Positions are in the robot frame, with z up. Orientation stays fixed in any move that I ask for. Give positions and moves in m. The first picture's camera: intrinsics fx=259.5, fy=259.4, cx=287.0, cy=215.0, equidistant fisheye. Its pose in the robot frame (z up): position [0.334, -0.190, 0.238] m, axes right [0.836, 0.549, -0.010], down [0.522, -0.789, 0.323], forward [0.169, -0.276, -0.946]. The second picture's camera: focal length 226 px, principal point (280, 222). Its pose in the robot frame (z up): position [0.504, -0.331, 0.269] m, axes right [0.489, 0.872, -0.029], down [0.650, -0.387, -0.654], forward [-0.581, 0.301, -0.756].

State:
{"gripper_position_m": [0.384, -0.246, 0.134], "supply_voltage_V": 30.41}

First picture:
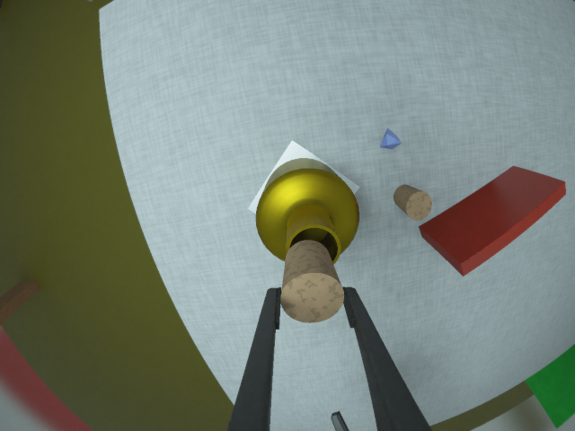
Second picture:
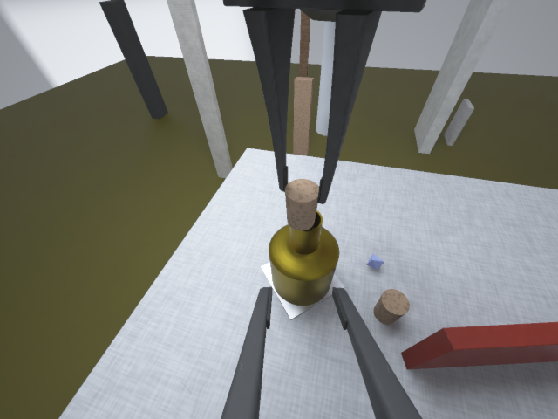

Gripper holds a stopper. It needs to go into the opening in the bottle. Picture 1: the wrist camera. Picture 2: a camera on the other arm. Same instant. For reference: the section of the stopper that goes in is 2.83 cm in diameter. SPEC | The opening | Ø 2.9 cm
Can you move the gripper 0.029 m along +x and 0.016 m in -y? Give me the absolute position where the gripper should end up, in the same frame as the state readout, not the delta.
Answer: [0.413, -0.262, 0.134]

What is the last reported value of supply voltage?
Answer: 30.41 V

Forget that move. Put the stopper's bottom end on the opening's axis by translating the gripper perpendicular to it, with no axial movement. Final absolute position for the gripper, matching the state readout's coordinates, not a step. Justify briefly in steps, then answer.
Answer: Now at [0.384, -0.246, 0.134]
Move by [0.000, 0.007, 0.000]
x: 0.384 + 0.000 = 0.384
y: -0.246 + 0.007 = -0.239
z: 0.134 + 0.000 = 0.134
So: [0.384, -0.239, 0.134]
